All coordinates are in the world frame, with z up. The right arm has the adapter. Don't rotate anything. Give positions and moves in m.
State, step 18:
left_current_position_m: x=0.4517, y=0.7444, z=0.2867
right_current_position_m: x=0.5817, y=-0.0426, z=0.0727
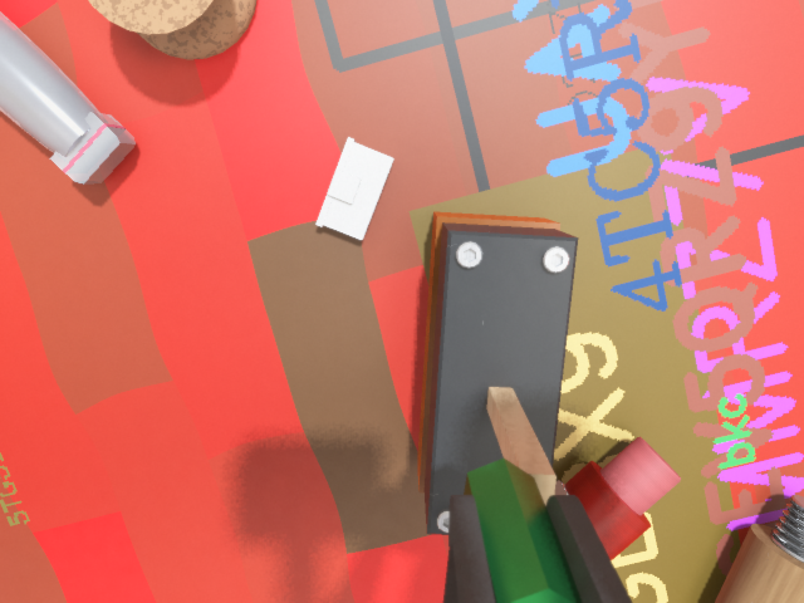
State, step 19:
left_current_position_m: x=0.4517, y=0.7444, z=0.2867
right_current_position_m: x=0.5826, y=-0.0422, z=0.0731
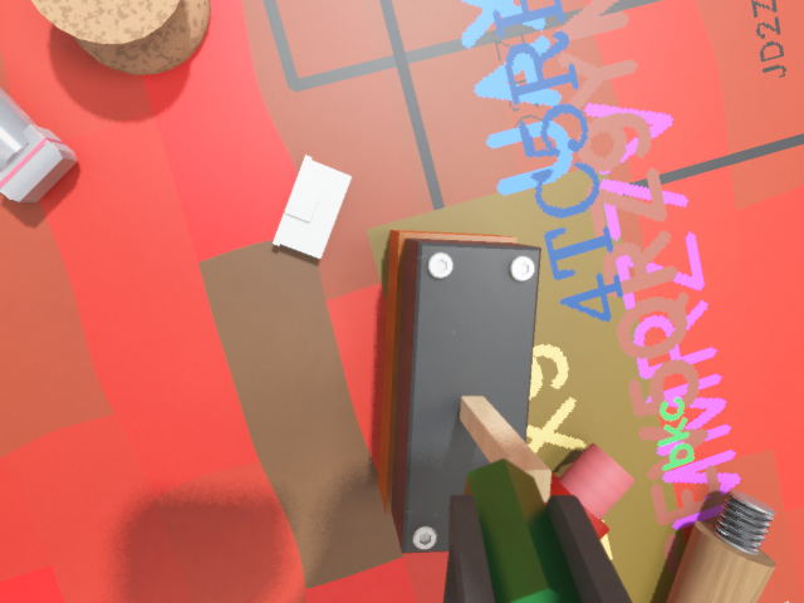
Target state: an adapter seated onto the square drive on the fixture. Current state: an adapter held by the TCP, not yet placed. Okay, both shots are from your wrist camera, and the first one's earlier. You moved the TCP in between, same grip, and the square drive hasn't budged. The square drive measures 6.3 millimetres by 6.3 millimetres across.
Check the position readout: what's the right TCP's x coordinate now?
0.5826
